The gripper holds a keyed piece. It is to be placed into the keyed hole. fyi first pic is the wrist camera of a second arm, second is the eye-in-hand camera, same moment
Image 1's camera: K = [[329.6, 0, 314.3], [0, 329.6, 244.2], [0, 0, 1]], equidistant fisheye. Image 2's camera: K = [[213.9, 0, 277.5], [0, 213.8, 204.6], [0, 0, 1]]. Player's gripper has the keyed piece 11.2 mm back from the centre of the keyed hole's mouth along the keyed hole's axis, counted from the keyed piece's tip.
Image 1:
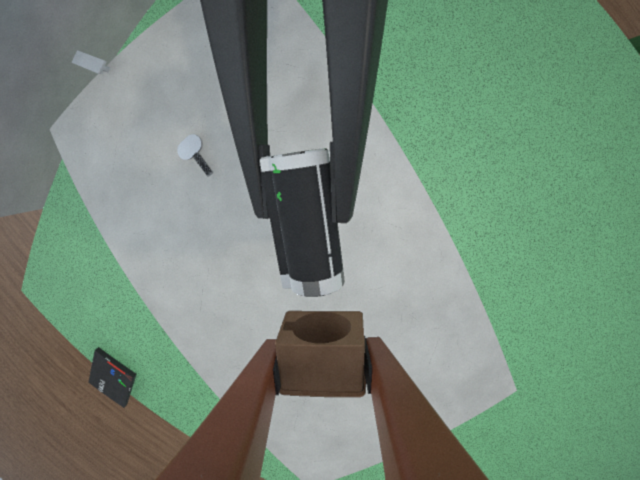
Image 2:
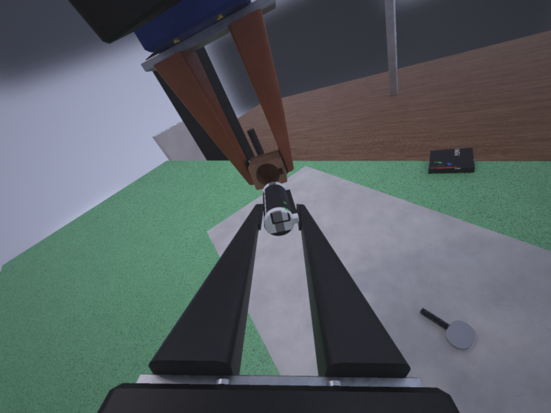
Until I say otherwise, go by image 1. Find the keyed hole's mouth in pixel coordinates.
(321, 326)
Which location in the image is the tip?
(318, 285)
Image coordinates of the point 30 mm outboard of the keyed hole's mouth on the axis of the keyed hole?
(318, 255)
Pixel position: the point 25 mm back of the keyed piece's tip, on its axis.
(309, 228)
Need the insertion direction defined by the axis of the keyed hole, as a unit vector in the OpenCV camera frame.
[0.04, 0.95, 0.31]
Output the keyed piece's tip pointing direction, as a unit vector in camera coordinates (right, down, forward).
[0.14, 0.95, 0.29]
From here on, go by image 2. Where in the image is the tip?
(274, 192)
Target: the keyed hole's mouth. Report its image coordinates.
(267, 174)
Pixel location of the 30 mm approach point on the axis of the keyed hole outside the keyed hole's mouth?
(266, 188)
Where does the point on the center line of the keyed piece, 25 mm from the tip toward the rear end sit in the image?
(276, 204)
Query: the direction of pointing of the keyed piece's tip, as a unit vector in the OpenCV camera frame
[-0.08, -0.48, 0.87]
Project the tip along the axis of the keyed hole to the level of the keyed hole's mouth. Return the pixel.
(274, 187)
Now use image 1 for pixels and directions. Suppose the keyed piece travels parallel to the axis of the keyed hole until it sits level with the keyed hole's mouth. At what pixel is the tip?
(319, 308)
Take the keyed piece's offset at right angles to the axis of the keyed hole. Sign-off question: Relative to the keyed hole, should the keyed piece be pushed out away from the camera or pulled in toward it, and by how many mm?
In toward the camera, 15 mm
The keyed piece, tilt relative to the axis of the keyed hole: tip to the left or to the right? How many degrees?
Right, 5 degrees
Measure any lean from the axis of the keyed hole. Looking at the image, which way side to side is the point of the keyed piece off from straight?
Right
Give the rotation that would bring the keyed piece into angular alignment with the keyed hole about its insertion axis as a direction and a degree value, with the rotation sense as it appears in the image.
anticlockwise 6 deg
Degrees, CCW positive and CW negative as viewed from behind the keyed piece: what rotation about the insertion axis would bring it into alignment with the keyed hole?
6°
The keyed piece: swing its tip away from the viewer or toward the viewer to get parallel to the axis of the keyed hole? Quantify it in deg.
Away, 1 degree
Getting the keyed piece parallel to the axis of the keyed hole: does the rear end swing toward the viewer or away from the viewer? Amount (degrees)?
Toward, 1 degree
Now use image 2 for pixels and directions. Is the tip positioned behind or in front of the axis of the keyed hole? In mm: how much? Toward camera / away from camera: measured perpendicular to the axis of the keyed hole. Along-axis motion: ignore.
Behind, 13 mm
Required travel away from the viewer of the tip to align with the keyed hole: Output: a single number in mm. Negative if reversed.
-13
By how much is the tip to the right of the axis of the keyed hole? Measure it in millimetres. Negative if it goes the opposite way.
+8
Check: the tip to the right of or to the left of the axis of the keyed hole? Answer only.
Right
